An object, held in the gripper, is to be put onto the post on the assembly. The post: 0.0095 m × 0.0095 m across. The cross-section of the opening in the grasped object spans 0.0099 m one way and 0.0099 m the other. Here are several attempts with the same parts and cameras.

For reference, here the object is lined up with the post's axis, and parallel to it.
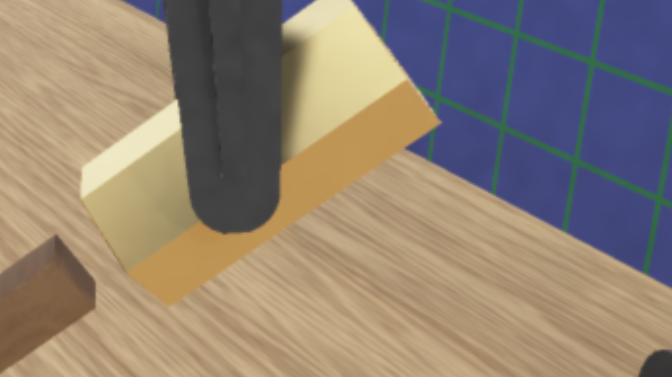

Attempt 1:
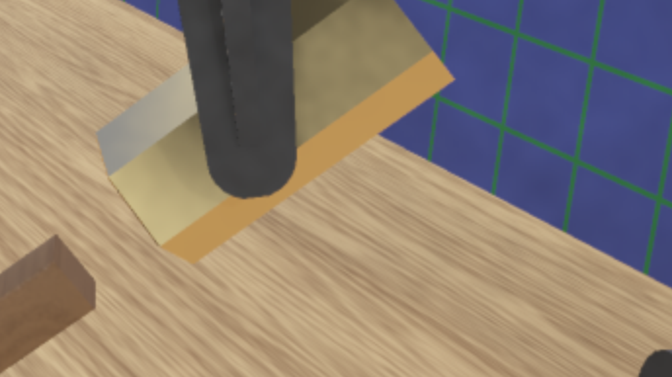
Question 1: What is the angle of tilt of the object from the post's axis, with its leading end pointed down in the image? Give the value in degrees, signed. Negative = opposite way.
+1
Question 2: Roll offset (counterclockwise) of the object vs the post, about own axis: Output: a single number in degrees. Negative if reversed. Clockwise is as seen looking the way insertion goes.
+15
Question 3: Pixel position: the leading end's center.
(142, 199)
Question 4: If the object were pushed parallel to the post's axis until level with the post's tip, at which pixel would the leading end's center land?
(69, 250)

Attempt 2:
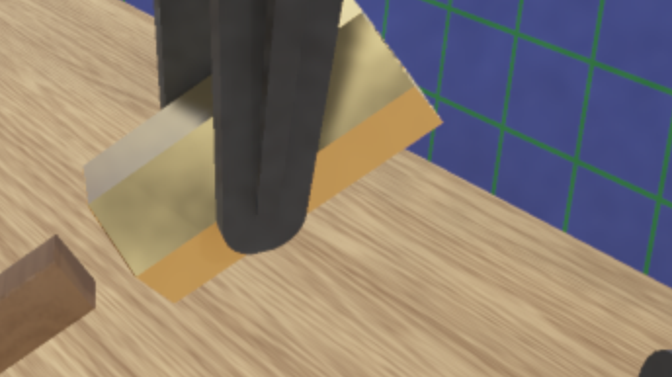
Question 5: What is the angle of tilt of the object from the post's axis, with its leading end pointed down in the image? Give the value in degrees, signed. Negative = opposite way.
0
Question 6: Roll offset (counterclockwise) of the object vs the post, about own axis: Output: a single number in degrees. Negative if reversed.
+7
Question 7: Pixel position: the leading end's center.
(126, 234)
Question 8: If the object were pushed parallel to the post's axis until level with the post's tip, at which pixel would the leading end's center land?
(77, 269)

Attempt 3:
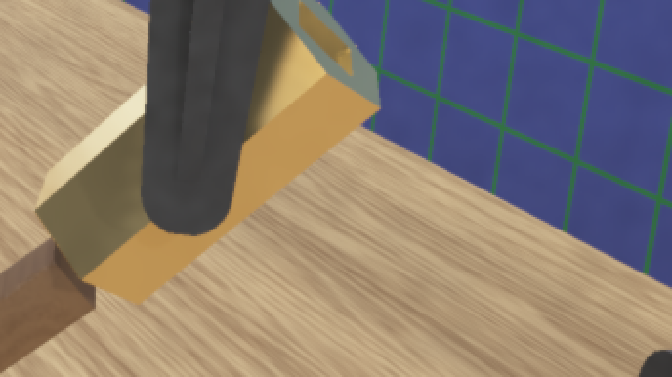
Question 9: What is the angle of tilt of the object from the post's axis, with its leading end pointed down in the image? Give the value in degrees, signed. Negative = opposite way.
+5
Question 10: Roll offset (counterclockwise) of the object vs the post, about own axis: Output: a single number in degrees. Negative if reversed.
0
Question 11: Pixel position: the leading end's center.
(91, 238)
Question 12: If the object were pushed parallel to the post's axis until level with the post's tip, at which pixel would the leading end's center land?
(66, 255)

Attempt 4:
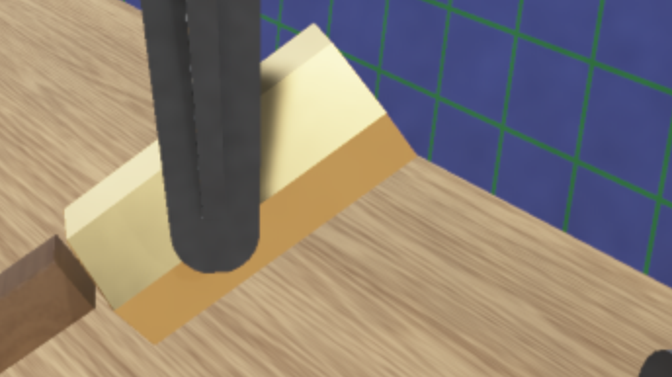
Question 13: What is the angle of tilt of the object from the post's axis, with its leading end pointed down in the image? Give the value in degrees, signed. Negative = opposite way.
+2
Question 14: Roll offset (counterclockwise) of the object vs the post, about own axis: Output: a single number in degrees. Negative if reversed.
0
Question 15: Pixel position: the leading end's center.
(107, 277)
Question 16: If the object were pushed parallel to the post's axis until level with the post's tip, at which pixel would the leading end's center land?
(89, 289)
